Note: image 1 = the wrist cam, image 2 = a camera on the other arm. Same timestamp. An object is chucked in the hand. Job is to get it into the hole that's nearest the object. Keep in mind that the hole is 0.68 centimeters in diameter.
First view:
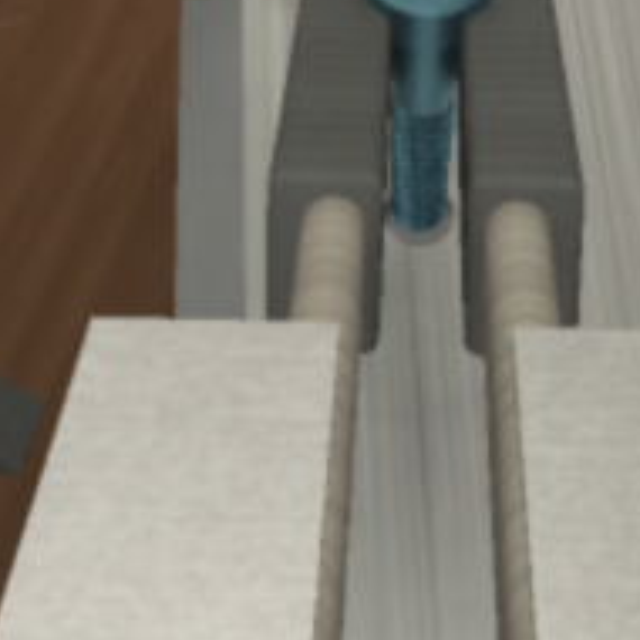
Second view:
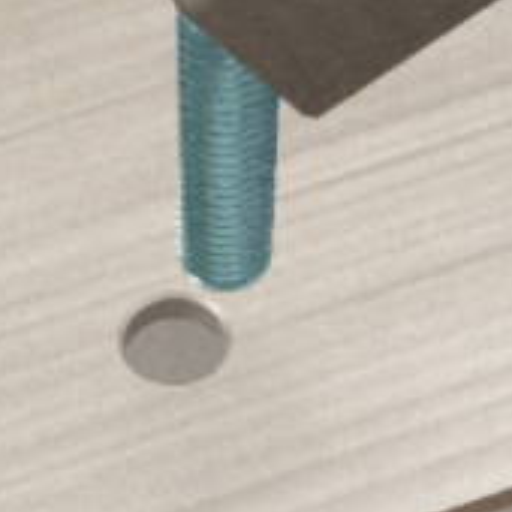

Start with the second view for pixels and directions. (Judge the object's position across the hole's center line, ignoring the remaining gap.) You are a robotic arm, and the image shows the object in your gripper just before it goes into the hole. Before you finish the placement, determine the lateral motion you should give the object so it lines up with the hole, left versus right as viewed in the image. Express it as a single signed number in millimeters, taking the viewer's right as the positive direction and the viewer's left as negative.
-3.2 mm
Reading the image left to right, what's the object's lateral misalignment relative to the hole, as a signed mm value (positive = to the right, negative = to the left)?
+3.2 mm
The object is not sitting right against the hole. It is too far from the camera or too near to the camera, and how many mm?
Too far from the camera, by 0.6 mm.
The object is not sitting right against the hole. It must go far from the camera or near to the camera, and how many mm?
Near to the camera, by 0.6 mm.
